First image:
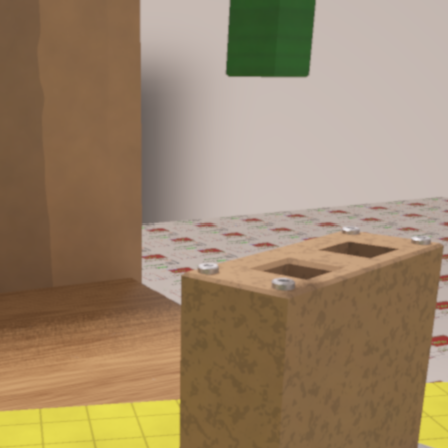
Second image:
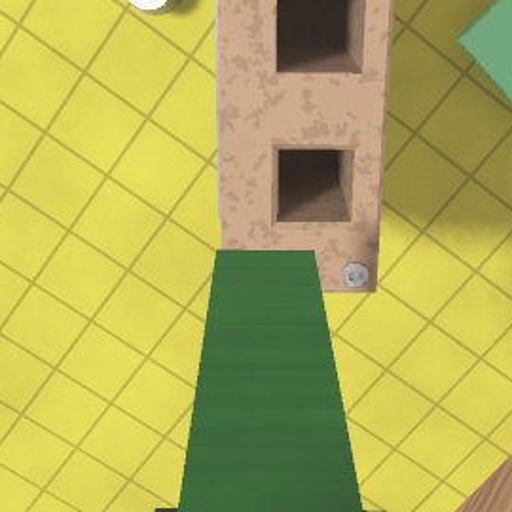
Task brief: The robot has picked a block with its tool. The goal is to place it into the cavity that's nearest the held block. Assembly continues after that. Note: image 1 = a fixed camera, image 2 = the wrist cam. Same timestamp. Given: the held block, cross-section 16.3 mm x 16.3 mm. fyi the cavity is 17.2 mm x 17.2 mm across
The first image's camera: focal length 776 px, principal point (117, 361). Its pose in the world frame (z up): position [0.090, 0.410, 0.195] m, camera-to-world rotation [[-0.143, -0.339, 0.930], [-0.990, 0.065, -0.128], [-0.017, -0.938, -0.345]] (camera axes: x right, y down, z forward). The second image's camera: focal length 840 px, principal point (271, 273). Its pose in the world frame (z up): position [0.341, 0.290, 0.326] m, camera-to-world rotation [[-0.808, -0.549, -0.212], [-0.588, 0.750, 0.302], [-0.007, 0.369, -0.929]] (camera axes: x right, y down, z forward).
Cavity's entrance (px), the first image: (296, 267)
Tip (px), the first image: (267, 77)
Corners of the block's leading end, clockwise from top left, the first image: (228, 76), (261, 77), (305, 77), (273, 77)
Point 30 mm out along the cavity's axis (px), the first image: (303, 162)
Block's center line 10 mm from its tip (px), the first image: (270, 38)
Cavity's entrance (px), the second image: (315, 187)
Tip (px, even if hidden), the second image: (264, 293)
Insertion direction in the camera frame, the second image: [0.01, -0.37, 0.93]
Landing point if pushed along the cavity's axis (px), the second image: (268, 204)
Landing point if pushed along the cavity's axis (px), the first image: (258, 264)
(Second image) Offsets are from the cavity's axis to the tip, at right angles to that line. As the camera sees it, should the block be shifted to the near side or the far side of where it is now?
the near side
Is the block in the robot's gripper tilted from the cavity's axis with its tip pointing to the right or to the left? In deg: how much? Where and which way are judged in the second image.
Left, 1 degree
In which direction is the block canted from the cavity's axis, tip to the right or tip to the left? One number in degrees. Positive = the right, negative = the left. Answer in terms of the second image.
-1
